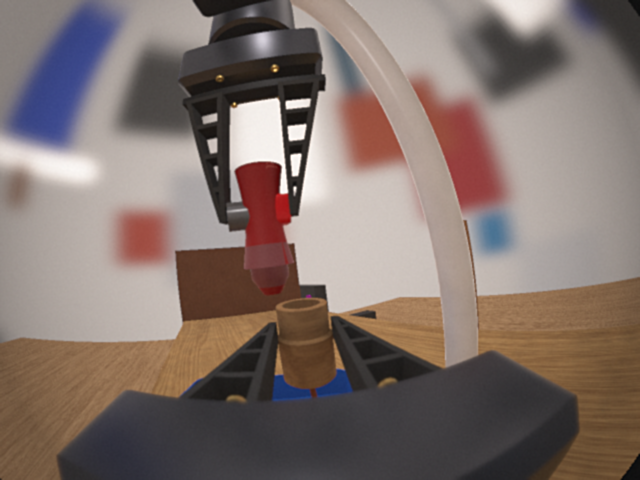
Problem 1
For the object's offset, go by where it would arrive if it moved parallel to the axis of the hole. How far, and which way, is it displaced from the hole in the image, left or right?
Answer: 14.7 mm left

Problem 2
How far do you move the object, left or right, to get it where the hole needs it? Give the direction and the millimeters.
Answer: 14.7 mm right
